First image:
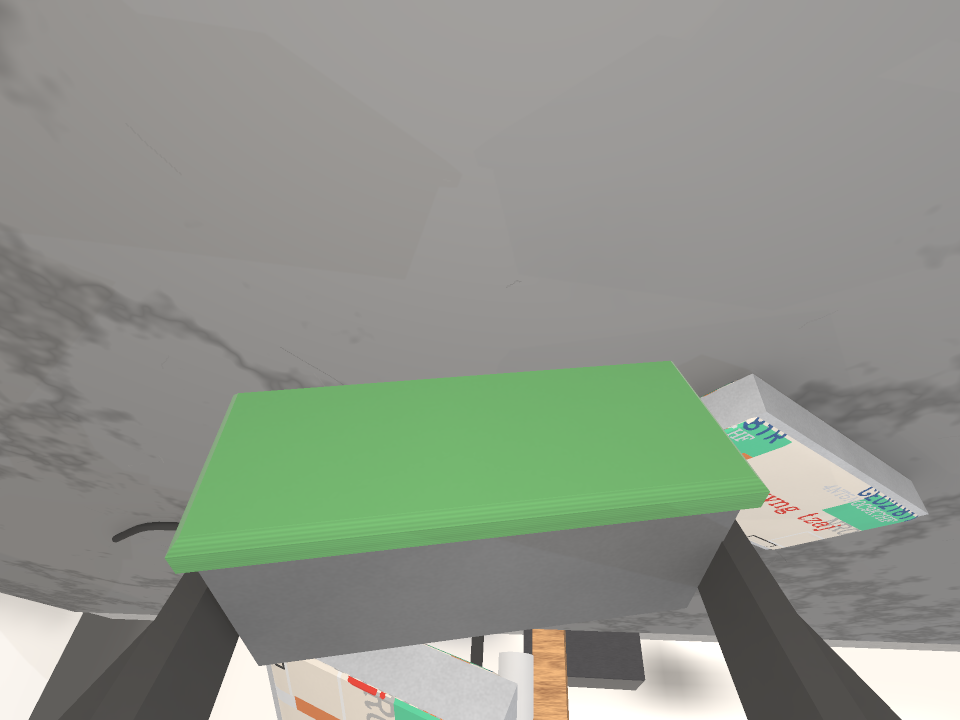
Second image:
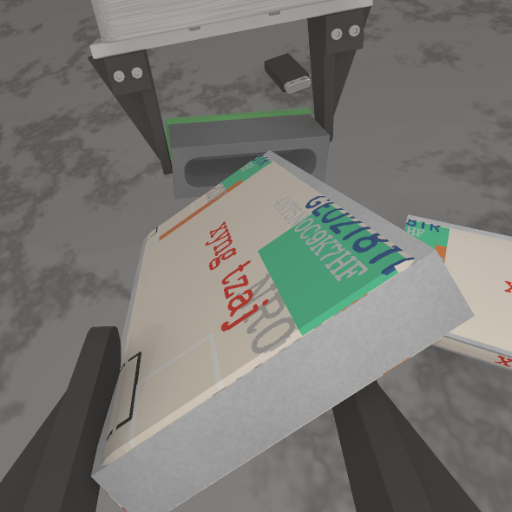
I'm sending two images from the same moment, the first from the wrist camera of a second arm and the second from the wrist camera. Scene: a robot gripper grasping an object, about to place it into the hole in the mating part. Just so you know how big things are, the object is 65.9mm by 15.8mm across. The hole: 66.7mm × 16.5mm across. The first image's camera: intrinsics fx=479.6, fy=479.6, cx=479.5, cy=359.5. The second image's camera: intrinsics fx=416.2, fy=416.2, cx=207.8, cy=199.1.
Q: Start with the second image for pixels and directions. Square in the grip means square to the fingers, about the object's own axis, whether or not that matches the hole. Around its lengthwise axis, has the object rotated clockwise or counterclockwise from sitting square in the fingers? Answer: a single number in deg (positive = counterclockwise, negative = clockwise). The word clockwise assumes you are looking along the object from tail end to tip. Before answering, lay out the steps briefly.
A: Across its tip, its midline runs from (152, 252) to (277, 164)
Square in the fingers, that would run from (136, 212) to (289, 205)
So it's rolled about 33° counterclockwise
Answer: +33
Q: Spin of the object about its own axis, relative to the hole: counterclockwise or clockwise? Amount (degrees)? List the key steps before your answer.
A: Across its tip, its midline runs from (152, 252) to (277, 164)
Matched to the hole, that would run from (136, 215) to (289, 202)
So it's rolled about 32° counterclockwise
Answer: 32 degrees counterclockwise
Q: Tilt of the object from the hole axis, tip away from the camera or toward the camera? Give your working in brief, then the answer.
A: If it were straight, the object would be seen about 34° from end-on
It's seen about 16° from end-on
Its tail end leans 34 - 16 = 18° toward the camera, so its tip points away from the camera
Answer: Away
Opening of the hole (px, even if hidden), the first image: (474, 564)
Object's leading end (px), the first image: (379, 655)
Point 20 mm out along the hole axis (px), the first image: (473, 612)
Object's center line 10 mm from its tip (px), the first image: (382, 685)
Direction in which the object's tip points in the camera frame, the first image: [-0.01, -0.94, -0.33]
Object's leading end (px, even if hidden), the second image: (214, 208)
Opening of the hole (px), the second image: (251, 168)
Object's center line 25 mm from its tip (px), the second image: (220, 227)
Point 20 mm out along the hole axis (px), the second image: (260, 188)
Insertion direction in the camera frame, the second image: [-0.12, -0.52, 0.85]
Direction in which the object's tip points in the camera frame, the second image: [-0.08, -0.25, 0.97]
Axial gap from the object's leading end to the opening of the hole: 34.4 mm
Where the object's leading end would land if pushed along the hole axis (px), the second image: (205, 171)
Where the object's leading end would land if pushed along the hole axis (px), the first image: (359, 580)
